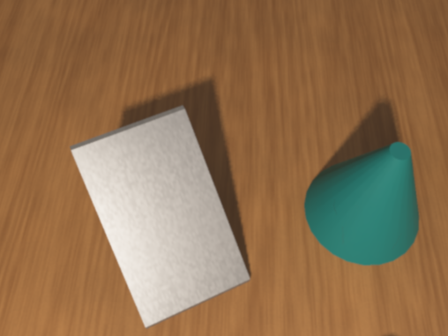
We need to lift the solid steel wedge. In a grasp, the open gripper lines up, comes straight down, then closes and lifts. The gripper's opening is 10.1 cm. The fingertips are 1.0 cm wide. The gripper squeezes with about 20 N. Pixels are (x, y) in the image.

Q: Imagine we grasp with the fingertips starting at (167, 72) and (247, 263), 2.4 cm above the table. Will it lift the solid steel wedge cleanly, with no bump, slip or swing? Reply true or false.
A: false
